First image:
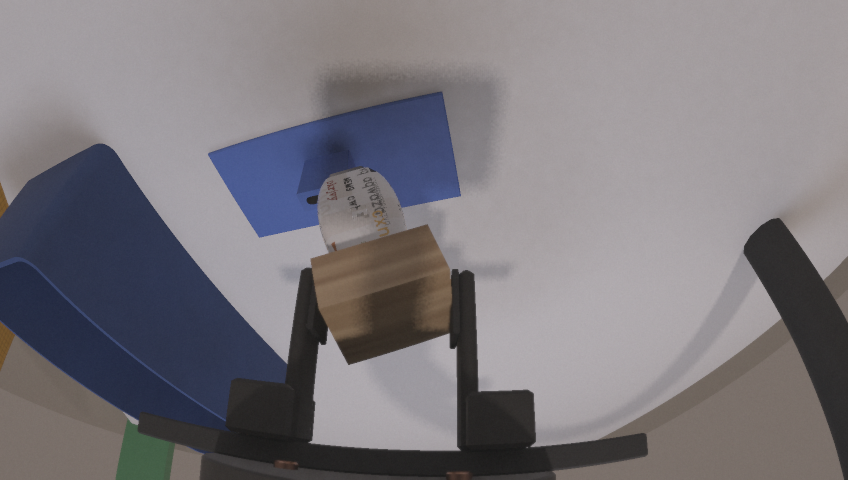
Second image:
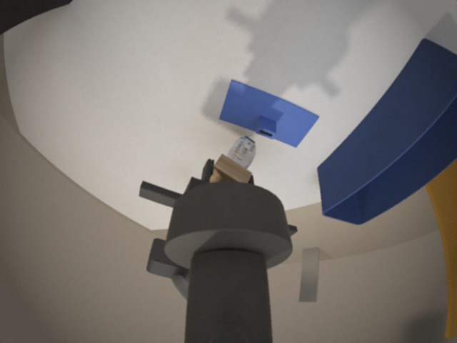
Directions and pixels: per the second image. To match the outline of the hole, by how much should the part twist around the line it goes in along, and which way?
Anticlockwise, 6°.
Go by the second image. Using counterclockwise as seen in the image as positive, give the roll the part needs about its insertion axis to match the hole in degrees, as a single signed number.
6
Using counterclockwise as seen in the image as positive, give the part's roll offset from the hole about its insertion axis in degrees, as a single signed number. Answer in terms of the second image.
-6
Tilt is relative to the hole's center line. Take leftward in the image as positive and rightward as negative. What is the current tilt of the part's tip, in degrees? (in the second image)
-13°
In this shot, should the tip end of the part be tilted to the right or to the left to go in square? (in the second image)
It should be tilted to the left.
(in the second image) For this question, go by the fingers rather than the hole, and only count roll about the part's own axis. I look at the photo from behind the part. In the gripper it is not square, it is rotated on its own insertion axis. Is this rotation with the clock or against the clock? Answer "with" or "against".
against
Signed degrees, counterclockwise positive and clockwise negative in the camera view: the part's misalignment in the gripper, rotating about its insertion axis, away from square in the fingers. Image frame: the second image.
6°
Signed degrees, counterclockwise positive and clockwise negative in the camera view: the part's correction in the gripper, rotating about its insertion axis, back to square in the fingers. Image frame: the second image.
-6°
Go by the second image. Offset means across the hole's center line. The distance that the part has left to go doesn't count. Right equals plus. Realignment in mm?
16 mm
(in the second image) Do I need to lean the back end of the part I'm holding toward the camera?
No.
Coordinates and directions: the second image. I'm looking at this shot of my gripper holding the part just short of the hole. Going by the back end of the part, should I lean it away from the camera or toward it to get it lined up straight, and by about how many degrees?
Away from the camera, 4°
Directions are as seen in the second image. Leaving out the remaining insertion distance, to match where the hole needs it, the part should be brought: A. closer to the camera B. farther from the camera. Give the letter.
A
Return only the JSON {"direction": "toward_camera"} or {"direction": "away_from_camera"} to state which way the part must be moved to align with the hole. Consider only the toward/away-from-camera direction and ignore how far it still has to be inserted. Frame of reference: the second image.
{"direction": "toward_camera"}
